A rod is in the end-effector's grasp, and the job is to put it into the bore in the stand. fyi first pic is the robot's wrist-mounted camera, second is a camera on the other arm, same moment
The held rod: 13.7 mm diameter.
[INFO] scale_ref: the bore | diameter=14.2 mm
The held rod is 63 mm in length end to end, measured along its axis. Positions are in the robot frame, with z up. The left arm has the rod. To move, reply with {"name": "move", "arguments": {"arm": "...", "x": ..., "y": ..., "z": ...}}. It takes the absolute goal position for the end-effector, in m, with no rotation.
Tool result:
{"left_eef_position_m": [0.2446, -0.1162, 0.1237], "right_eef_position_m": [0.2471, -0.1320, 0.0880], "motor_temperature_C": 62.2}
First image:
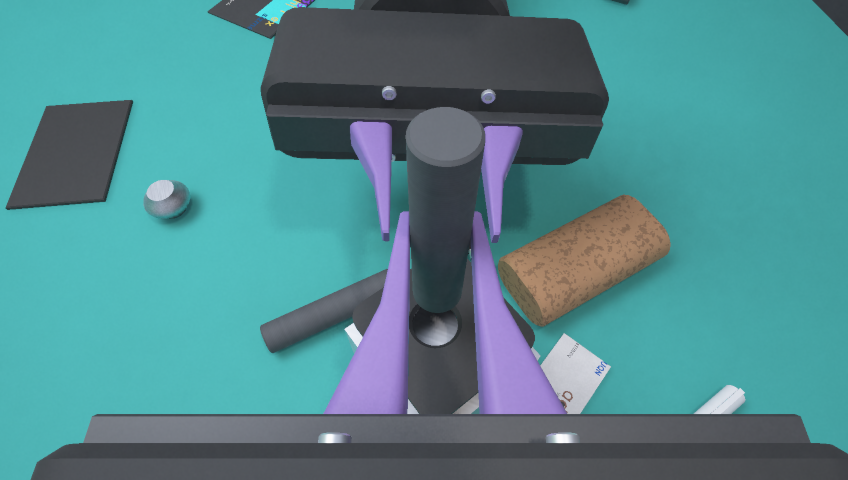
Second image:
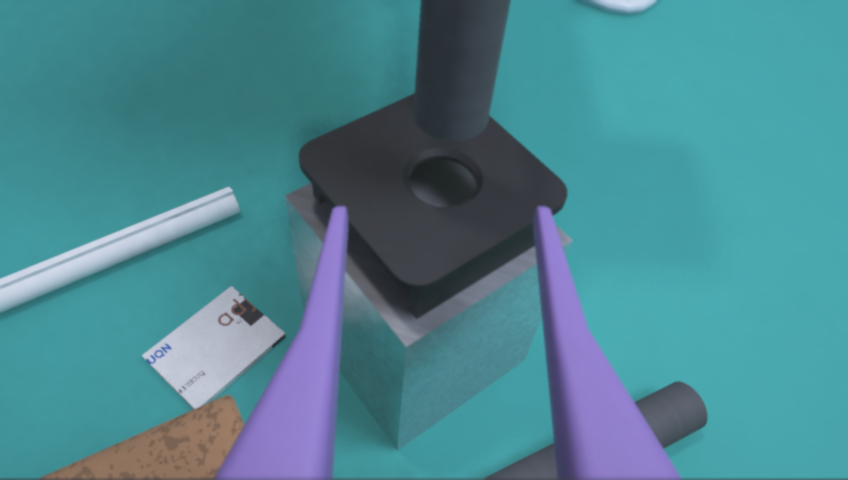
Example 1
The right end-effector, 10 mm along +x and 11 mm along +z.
{"name": "move", "arguments": {"arm": "right", "x": 0.2571, "y": -0.1320, "z": 0.0990}}
